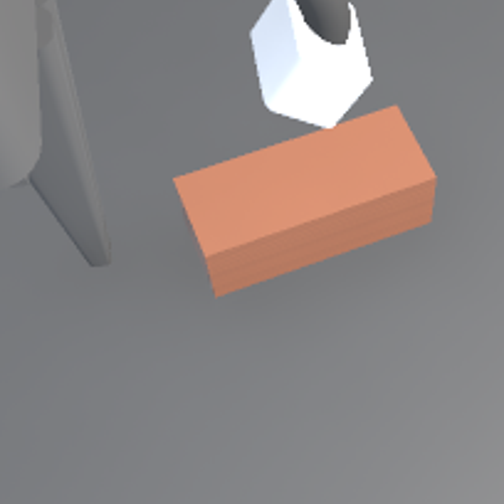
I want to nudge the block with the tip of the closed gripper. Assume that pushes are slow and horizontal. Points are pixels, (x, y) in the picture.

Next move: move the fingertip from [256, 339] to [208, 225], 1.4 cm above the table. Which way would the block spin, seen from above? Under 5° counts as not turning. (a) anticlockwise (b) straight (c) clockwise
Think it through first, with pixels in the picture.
In the picture, it goes mostly up.
The center of mass is at [306, 201].
The push's line passes left of the center of mass.
Pushing up, left of the center of mass, turns it clockwise.
Answer: c
